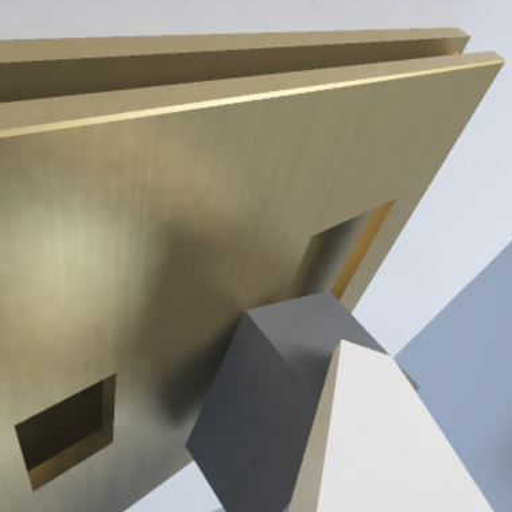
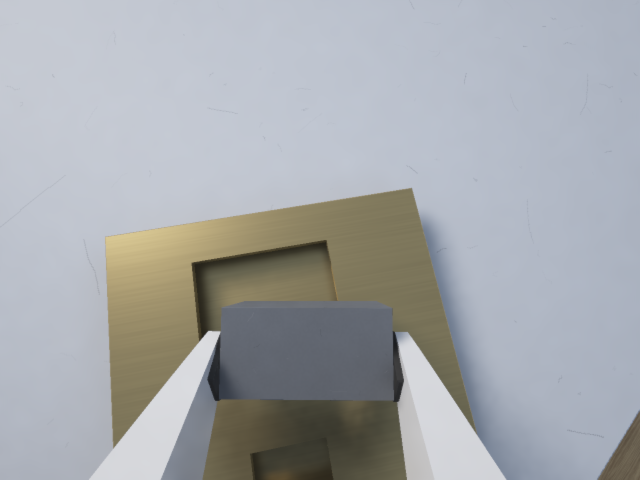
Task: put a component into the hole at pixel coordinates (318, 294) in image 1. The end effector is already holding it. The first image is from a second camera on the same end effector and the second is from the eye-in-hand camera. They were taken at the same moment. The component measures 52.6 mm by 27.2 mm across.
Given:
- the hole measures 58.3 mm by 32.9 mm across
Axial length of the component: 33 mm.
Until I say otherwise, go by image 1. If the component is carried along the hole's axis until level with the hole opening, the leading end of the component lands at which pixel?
(246, 361)
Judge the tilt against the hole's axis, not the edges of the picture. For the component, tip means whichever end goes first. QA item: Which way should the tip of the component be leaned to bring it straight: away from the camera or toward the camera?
The tip should be leaned 8° toward the camera.
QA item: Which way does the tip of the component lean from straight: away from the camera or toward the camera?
The tip leans 8° away from the camera.
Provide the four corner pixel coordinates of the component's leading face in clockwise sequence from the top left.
(245, 310), (329, 290), (260, 412), (185, 445)
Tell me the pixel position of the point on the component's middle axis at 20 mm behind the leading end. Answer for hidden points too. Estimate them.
(298, 429)
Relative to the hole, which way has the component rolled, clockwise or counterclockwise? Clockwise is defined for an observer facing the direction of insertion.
clockwise
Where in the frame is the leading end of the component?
(254, 370)
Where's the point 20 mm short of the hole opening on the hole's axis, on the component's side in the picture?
(369, 345)
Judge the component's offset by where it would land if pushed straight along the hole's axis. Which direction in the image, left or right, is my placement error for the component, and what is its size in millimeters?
Left, 26.8 mm
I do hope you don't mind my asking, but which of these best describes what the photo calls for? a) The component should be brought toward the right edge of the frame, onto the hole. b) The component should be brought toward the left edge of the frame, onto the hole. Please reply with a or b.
a
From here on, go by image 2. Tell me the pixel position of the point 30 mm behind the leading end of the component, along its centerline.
(306, 351)
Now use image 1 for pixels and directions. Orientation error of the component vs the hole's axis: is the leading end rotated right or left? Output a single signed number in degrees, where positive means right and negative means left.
+3
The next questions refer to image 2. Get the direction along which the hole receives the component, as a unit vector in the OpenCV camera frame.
[-0.04, 0.25, 0.97]
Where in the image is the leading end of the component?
(310, 335)
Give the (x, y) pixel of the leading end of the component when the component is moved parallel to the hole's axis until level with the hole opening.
(310, 335)
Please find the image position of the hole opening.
(265, 288)
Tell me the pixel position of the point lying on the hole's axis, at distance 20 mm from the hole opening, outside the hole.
(259, 282)
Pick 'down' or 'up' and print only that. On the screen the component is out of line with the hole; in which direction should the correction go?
up
